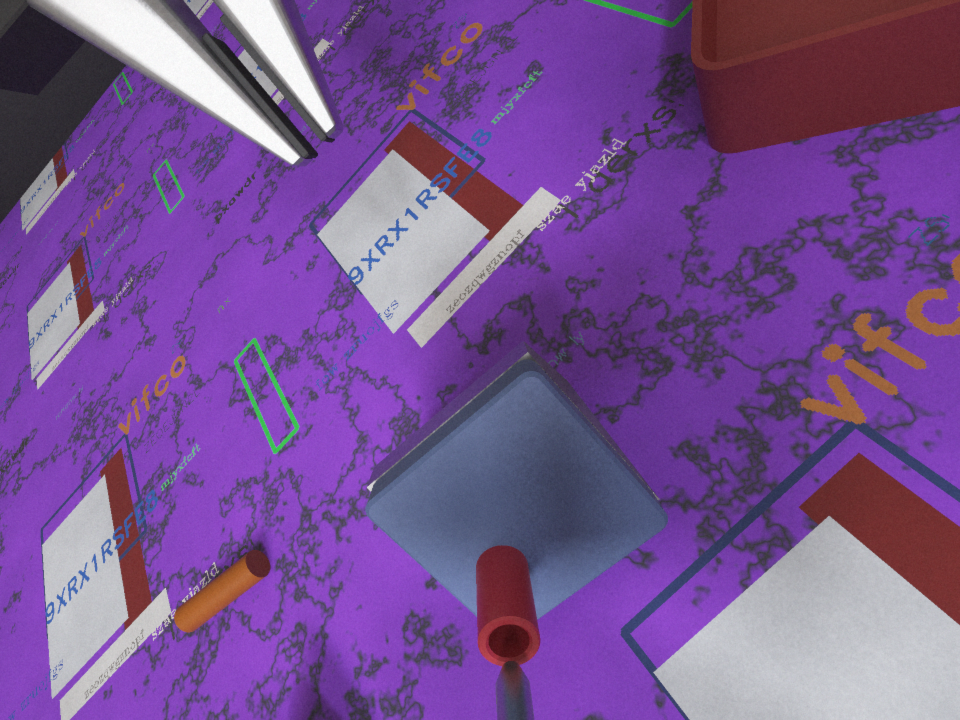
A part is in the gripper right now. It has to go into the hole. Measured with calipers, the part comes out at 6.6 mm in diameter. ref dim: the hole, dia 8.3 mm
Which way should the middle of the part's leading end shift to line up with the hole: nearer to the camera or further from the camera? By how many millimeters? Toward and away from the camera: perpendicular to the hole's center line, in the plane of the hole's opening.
nearer, 3.2 mm

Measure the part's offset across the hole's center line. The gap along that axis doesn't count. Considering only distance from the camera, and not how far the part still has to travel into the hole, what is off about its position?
It is too far from the camera
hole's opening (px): (509,643)
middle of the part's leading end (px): (511,668)
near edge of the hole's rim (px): (507,626)
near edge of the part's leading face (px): (510,660)
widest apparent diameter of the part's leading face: 18 px
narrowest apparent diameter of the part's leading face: 14 px
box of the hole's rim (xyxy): [488, 626, 529, 659]
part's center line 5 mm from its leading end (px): (513,690)
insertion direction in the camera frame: [-0.01, -0.28, 0.96]
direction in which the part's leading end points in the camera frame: [-0.01, -0.28, 0.96]
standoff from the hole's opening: 2.8 mm
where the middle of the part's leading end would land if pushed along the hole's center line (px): (509,656)
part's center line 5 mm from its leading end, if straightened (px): (513,690)
